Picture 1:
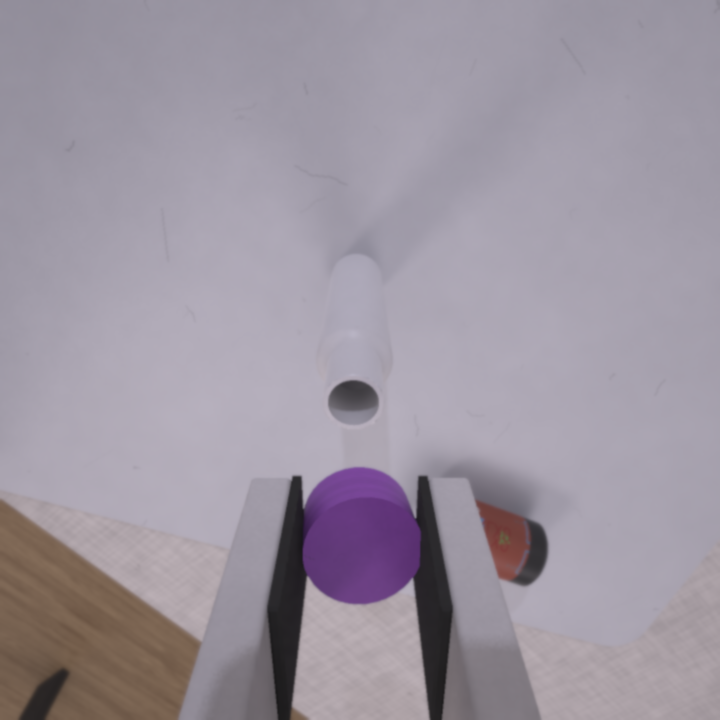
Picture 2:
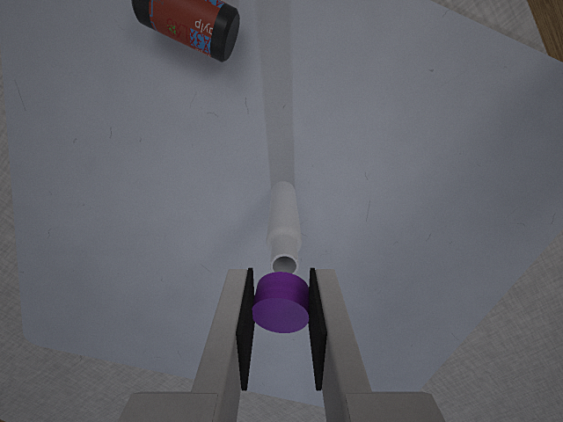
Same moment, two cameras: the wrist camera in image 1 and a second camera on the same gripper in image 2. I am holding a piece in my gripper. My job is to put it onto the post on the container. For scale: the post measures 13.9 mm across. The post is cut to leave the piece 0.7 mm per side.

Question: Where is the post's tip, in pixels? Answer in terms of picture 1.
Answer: [353, 403]

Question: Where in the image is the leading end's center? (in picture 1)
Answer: [356, 515]

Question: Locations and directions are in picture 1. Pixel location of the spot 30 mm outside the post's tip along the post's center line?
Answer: [351, 488]

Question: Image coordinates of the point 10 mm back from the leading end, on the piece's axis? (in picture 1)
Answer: [362, 547]

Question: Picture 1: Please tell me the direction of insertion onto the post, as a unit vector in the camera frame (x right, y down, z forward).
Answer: [0.00, -0.41, 0.91]

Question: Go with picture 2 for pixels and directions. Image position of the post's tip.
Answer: [284, 266]

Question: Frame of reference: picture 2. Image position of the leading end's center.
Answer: [283, 289]

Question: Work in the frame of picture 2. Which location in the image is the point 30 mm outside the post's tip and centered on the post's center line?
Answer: [285, 314]

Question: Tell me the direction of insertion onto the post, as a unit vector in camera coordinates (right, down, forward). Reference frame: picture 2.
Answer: [0.00, -0.41, 0.91]

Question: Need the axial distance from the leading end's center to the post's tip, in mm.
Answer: 26.5 mm

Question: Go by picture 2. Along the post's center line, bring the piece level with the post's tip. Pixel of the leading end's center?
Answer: [282, 250]

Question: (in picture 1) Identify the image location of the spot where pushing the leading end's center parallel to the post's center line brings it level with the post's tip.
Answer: [357, 437]

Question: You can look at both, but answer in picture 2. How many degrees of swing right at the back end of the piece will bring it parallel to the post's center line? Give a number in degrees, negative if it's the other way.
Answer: 6

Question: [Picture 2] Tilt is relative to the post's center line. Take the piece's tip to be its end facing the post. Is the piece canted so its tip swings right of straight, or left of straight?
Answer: Right

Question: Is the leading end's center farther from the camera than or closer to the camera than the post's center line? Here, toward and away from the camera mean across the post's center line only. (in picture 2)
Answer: closer

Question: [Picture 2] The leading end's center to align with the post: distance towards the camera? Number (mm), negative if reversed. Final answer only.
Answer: -8.8

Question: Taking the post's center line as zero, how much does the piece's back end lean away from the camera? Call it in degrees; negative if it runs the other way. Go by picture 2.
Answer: 10

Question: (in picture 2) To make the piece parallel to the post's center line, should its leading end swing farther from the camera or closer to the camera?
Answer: farther
